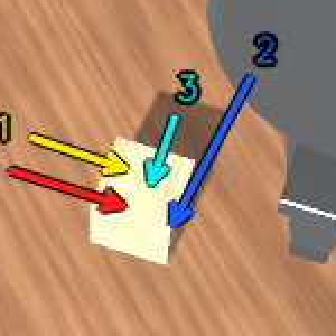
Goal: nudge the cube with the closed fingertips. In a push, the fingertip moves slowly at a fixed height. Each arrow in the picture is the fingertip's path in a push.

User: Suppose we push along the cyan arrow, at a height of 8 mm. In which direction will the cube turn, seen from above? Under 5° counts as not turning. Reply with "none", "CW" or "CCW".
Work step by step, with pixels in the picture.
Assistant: The push goes from (175, 117) to (151, 182).
In the picture, it goes mostly down.
The center of mass is at (142, 201). Projected to the push's height, it's at (141, 207).
The push's line passes through the center of mass.
Pushing down, through the center of mass, slides it with almost no turn.
Answer: none
